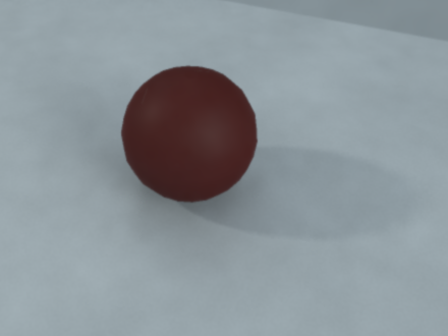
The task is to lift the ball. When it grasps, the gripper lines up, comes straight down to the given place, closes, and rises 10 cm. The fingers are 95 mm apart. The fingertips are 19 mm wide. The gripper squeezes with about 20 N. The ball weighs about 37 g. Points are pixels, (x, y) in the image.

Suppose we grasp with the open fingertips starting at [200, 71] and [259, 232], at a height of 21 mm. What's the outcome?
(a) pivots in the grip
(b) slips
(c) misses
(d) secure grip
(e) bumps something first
d
